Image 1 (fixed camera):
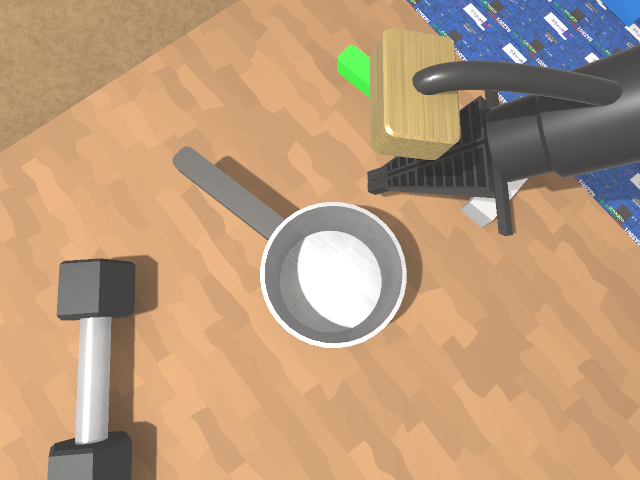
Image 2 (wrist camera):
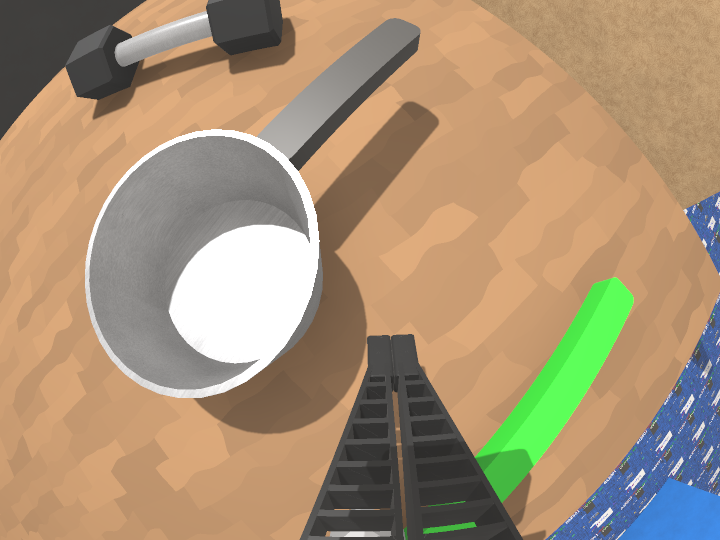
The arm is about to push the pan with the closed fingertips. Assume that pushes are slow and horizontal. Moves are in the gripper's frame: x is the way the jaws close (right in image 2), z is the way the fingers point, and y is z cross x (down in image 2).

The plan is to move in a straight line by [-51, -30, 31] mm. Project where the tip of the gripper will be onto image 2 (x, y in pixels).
[278, 254]

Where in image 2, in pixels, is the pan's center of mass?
[226, 259]

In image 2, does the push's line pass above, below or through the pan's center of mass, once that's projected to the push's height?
Above it

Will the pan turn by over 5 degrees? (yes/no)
yes
